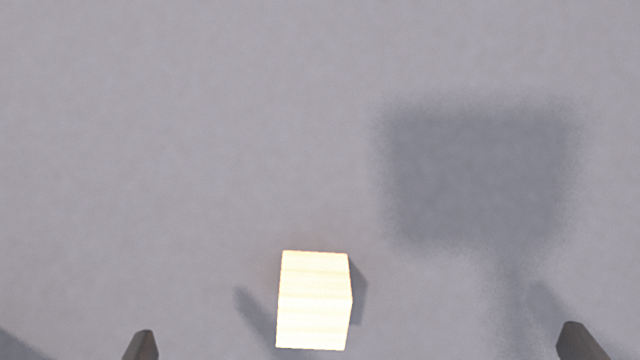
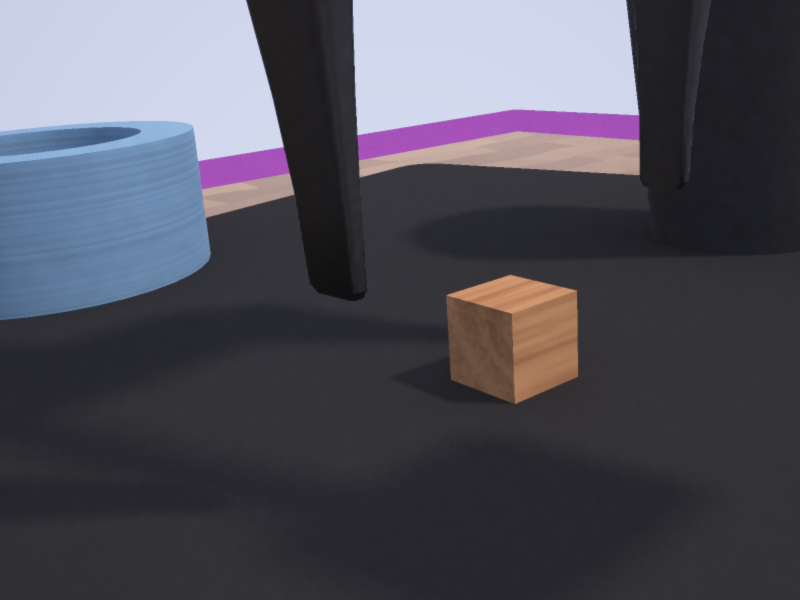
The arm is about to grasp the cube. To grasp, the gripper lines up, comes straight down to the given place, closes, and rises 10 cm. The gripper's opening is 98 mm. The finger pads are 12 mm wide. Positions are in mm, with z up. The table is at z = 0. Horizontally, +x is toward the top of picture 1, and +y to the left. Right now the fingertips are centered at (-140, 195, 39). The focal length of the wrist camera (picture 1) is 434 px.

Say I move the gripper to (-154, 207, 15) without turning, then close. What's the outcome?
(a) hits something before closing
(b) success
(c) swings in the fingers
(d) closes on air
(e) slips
b

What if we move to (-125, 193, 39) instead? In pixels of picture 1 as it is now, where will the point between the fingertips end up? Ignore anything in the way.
(370, 290)

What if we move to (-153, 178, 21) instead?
(411, 317)

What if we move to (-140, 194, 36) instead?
(362, 328)
